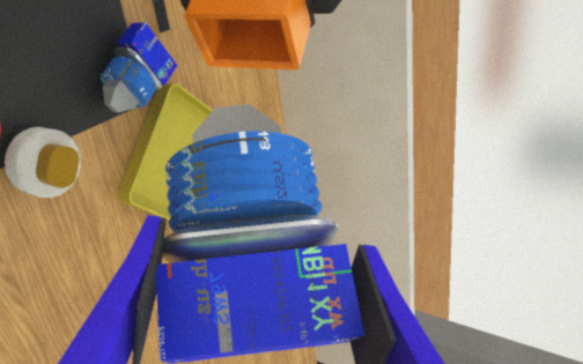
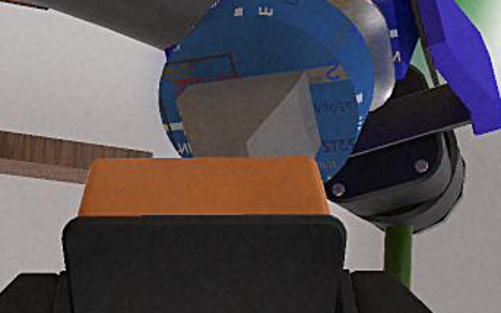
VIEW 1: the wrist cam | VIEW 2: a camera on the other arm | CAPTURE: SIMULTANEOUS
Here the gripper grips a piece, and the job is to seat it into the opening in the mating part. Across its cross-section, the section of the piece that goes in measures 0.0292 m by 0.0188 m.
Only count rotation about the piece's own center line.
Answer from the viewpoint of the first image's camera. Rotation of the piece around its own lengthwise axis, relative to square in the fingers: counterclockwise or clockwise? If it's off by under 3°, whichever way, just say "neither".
Counterclockwise
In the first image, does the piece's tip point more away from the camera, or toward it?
Away
